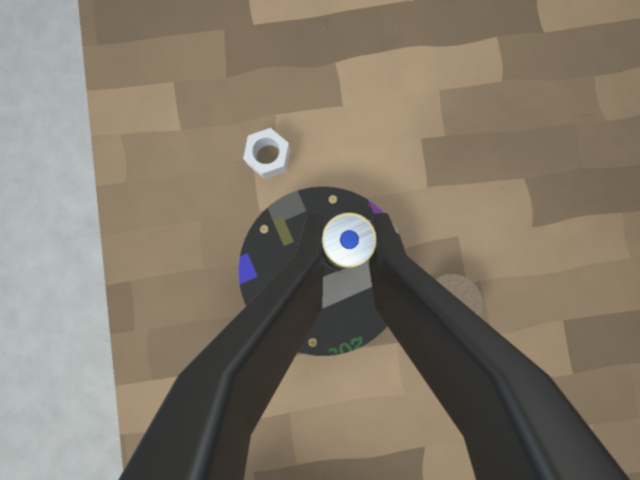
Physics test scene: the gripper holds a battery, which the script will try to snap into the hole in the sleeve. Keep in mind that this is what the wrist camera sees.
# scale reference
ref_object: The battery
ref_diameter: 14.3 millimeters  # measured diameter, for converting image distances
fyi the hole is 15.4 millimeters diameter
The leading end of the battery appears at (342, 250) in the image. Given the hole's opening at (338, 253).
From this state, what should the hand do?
It's lined up and straight, so slide it straight in.
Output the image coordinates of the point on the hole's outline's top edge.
(338, 238)
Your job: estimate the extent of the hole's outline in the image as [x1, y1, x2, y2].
[323, 238, 353, 268]
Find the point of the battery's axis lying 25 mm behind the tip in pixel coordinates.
(345, 246)
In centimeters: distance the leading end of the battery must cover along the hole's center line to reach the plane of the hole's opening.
Unclear when looking along the axis: probably 3.00 to 4.80 cm. A side view would help.
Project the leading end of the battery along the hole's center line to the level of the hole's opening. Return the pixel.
(338, 253)
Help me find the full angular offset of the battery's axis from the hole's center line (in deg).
1
